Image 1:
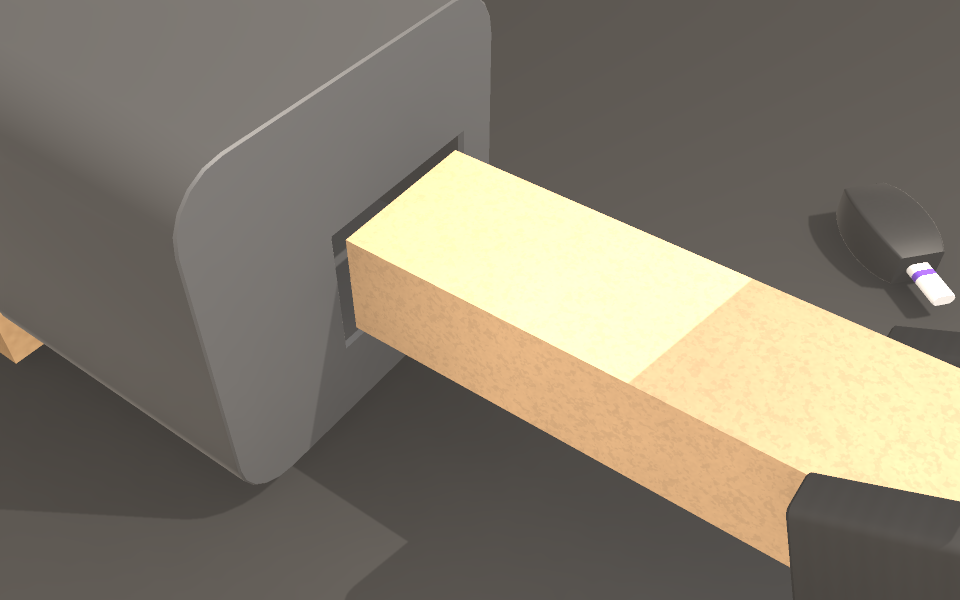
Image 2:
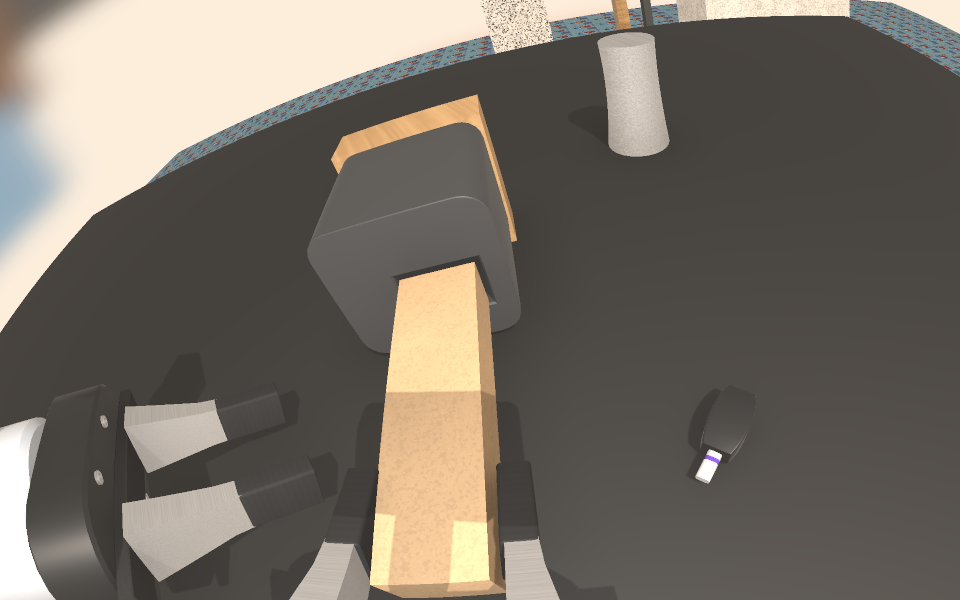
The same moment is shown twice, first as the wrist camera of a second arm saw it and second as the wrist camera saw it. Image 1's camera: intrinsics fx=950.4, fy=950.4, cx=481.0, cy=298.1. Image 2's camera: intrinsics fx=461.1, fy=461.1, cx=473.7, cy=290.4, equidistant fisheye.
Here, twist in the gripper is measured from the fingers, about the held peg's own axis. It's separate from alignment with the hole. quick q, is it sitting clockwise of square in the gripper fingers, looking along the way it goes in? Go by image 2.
no

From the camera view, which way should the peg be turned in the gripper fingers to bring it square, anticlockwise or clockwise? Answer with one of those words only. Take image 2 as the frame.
clockwise
